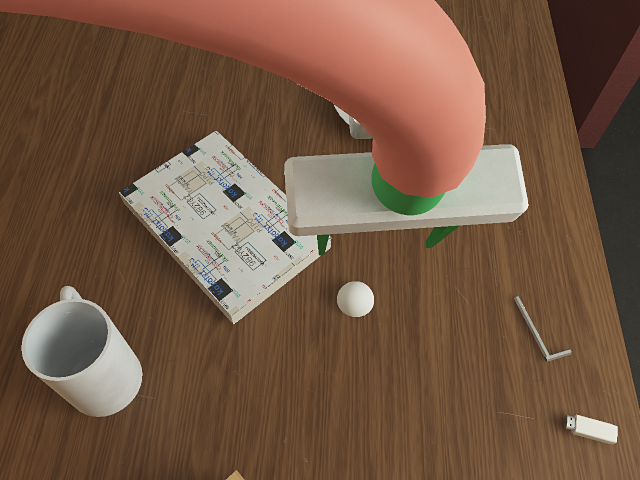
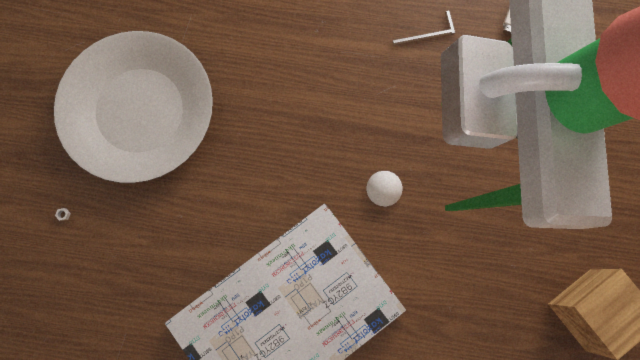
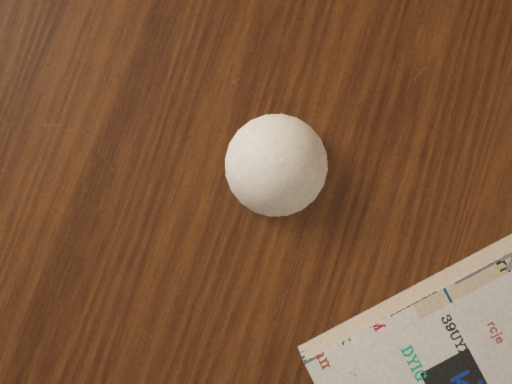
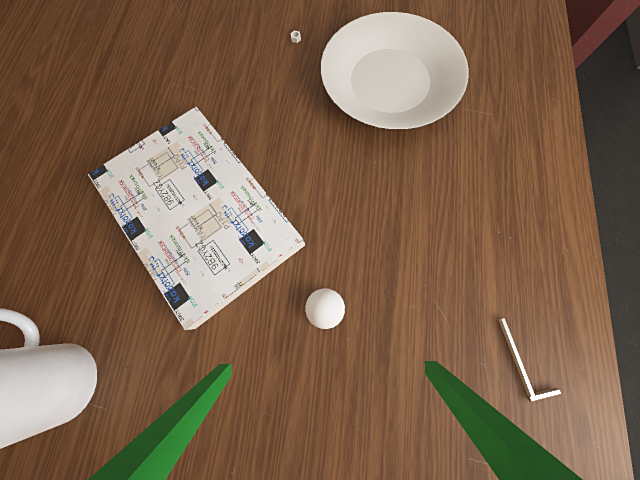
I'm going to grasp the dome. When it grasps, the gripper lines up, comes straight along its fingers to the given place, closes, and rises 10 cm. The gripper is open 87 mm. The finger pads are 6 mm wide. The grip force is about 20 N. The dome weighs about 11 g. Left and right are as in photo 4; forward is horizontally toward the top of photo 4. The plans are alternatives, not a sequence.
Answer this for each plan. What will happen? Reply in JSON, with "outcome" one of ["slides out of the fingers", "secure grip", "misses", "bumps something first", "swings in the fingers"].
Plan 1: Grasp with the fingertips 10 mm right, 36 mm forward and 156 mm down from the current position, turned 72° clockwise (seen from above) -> {"outcome": "slides out of the fingers"}
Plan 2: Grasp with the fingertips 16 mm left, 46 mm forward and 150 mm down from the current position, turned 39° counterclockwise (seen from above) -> {"outcome": "misses"}
